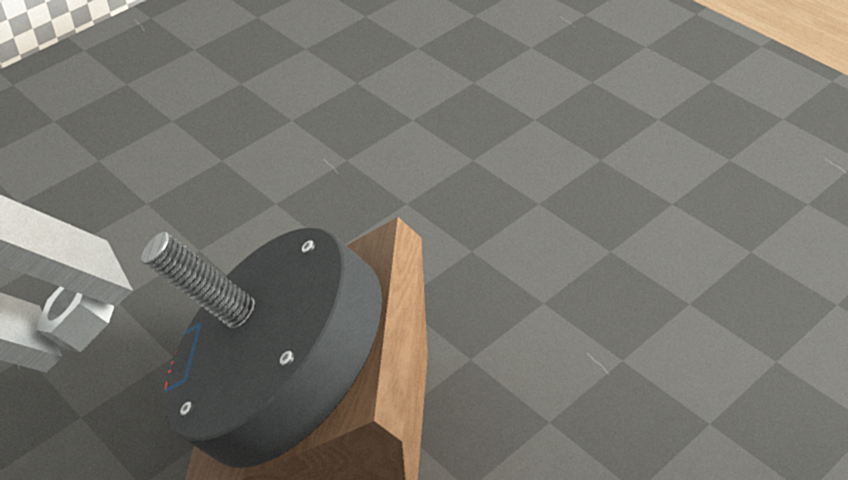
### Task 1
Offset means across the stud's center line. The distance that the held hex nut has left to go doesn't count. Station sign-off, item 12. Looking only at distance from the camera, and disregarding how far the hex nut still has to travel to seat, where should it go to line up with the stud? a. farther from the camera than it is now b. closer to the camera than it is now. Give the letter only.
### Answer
a

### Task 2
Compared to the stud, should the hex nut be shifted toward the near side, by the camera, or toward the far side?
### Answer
Toward the far side, 19 mm.

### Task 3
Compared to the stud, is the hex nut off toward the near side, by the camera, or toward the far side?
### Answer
Toward the near side, 19 mm.

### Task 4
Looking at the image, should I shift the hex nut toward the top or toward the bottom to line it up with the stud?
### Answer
Shift it toward the top of the image.

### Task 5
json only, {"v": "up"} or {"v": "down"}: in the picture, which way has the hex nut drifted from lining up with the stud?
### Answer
{"v": "down"}
